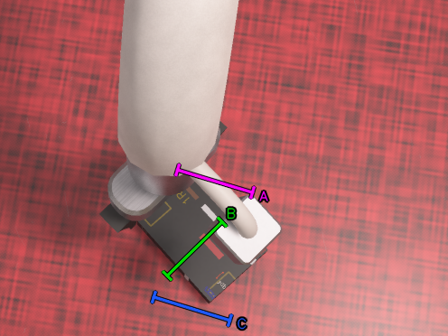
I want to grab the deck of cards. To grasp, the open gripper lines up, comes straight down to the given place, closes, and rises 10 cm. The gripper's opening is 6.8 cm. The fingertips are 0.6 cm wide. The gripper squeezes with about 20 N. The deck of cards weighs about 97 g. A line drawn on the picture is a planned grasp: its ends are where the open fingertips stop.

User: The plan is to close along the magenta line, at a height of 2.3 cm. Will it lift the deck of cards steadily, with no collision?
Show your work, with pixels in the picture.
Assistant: Open fingertips: [177, 169] and [252, 192]
Way in: clear.
Between the pads: nothing. They close 0.4 cm short of it.
Answer: No.
